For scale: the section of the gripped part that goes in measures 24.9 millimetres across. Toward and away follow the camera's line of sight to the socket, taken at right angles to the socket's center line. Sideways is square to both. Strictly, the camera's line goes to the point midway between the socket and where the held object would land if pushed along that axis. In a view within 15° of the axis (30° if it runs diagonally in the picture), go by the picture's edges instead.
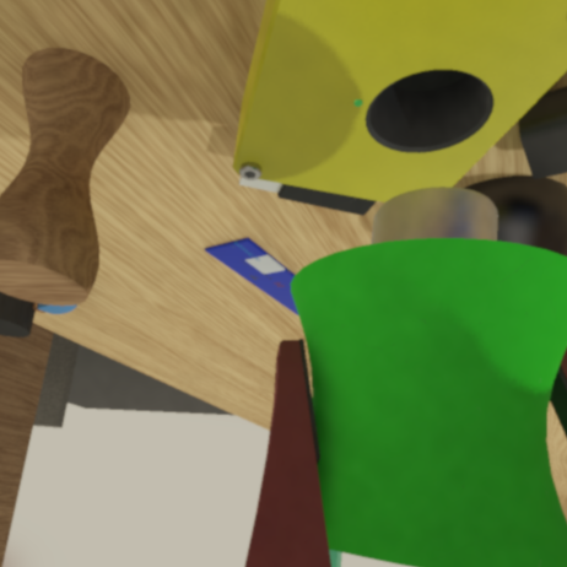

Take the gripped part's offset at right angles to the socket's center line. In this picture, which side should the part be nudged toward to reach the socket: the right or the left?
It should be nudged toward the left.
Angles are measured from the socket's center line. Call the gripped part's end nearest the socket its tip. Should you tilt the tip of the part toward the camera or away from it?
away
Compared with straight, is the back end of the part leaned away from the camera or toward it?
Away from the camera
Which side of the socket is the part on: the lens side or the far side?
the lens side
